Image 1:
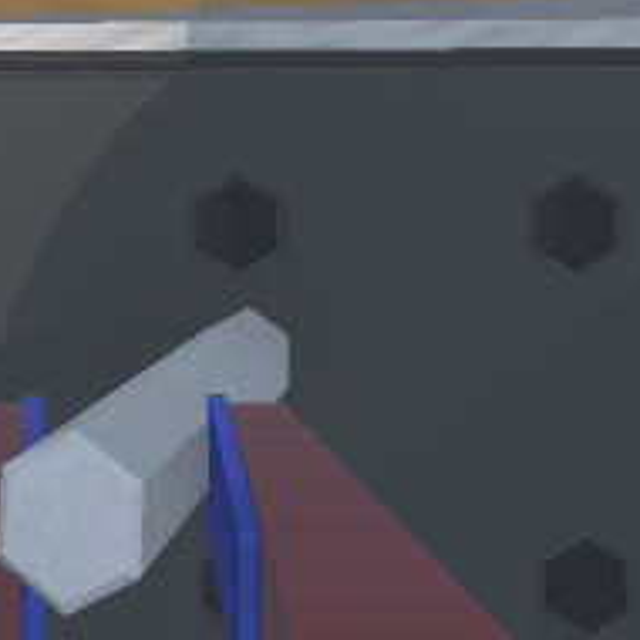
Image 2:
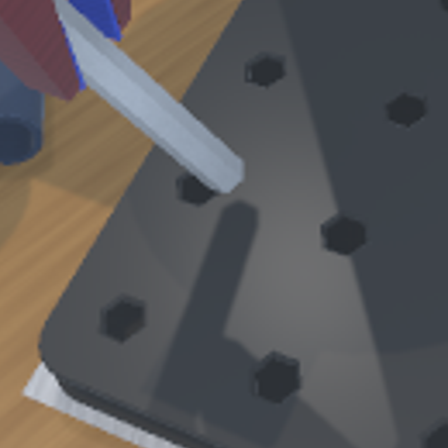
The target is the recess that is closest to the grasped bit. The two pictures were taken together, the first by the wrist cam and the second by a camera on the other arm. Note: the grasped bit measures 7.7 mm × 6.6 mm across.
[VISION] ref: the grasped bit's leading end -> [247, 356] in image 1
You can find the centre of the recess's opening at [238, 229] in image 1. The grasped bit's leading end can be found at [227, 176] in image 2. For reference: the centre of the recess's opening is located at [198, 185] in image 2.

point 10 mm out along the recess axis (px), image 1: [248, 267]
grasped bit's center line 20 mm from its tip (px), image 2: [169, 125]
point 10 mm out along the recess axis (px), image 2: [186, 155]
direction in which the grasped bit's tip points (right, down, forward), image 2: [0.48, 0.53, 0.70]
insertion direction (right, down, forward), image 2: [0.19, 0.65, 0.73]
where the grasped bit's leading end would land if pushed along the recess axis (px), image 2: [236, 197]
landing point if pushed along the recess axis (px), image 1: [241, 324]
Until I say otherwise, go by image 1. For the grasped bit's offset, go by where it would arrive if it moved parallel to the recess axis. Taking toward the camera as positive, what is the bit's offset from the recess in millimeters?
-7.9 mm
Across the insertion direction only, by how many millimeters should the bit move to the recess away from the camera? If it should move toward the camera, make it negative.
-7.9 mm
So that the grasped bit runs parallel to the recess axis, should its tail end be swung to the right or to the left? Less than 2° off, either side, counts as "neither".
right
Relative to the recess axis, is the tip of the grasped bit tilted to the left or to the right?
right
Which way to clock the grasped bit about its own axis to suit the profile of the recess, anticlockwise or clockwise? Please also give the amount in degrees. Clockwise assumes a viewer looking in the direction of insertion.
3° anticlockwise
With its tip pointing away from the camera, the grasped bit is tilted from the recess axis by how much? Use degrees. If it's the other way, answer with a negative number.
16
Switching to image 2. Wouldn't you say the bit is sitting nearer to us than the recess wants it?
Yes
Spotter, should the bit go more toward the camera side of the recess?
No
